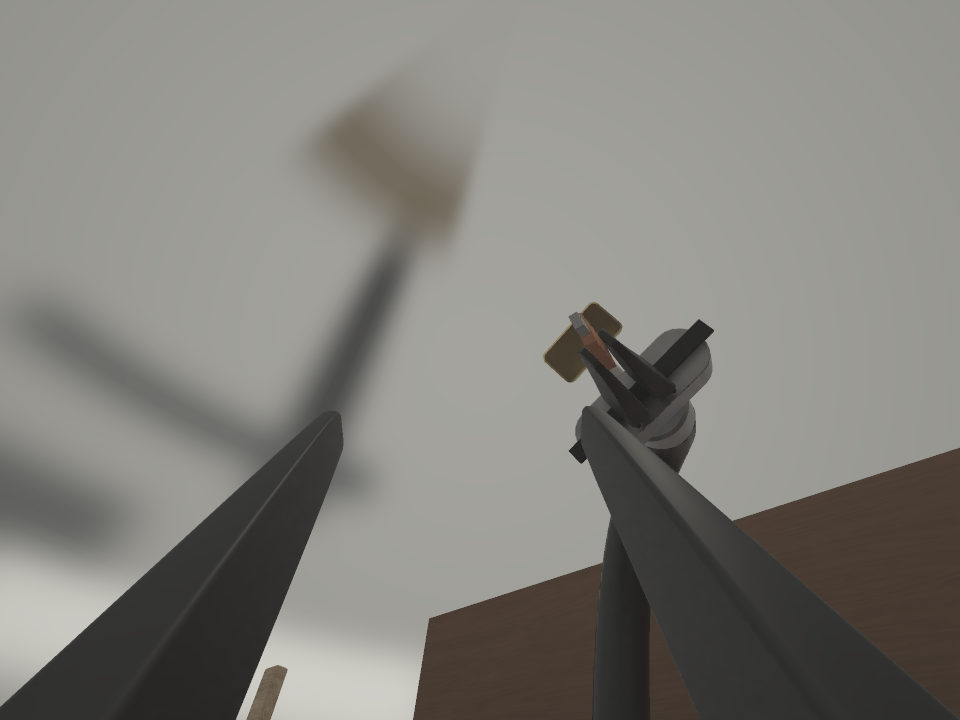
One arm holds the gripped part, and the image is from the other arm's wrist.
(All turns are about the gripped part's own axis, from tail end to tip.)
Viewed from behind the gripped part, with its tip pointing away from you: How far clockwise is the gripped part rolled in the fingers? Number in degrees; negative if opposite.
-19
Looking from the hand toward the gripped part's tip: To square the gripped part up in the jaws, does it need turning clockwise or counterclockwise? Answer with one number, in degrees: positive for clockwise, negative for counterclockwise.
19
